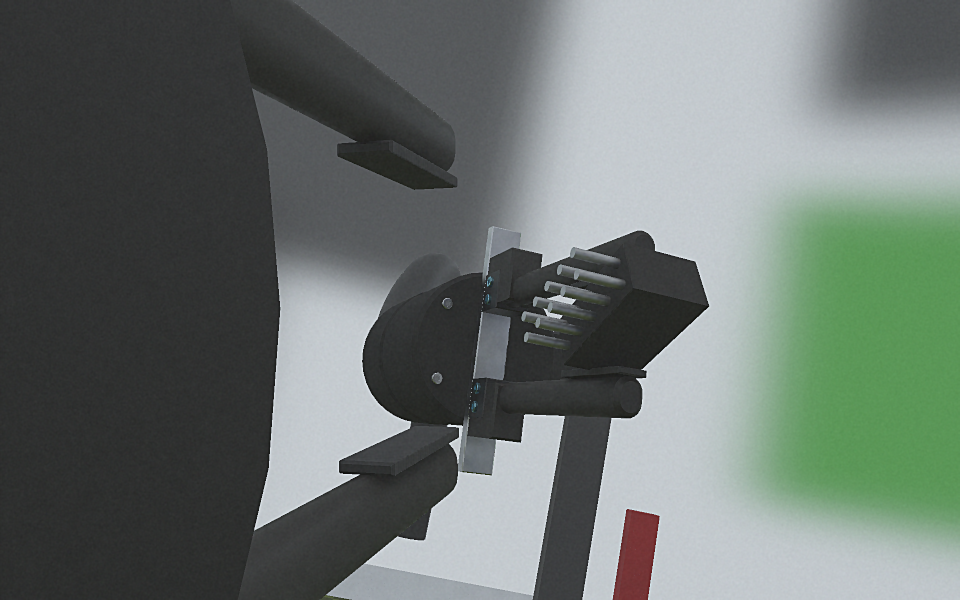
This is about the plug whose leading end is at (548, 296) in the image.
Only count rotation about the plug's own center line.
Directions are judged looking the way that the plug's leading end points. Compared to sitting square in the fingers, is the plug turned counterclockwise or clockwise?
Clockwise
